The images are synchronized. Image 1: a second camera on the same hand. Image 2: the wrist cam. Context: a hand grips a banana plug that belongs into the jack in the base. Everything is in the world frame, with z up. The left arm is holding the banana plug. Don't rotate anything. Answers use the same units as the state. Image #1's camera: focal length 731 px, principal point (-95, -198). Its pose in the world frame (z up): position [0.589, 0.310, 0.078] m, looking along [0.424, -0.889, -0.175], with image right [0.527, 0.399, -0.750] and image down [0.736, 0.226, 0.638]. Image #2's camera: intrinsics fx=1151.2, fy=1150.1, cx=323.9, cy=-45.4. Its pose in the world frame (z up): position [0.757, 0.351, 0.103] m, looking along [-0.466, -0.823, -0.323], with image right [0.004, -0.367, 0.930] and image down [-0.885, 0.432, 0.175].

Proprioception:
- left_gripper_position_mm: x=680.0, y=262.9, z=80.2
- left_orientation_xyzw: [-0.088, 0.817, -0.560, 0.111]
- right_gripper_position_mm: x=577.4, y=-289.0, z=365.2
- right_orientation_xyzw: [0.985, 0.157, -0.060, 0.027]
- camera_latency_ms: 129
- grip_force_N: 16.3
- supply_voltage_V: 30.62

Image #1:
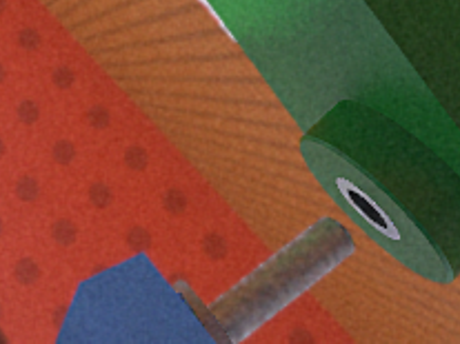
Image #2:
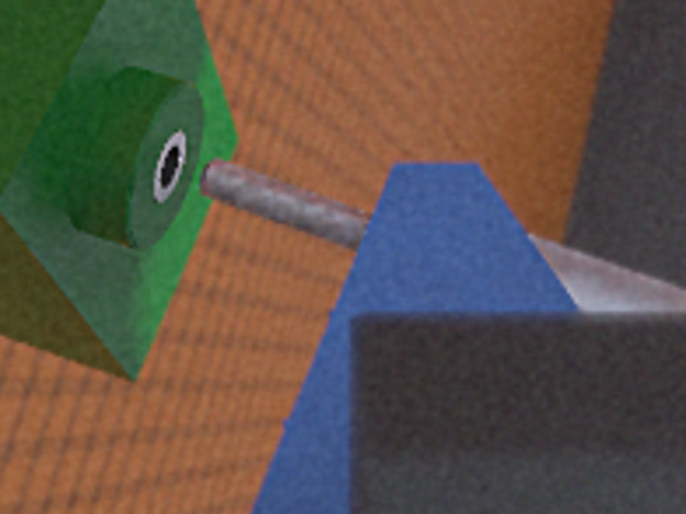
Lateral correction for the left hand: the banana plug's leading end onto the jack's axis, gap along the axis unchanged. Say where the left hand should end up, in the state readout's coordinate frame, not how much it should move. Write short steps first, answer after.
Now at x=680.0, y=262.9, z=80.2
Move by x=-0.1, y=0.1, z=0.0
x: 680.0 - 0.1 = 679.9
y: 262.9 + 0.1 = 263.0
z: 80.2 + 0.0 = 80.2
Answer: x=679.9, y=263.0, z=80.2
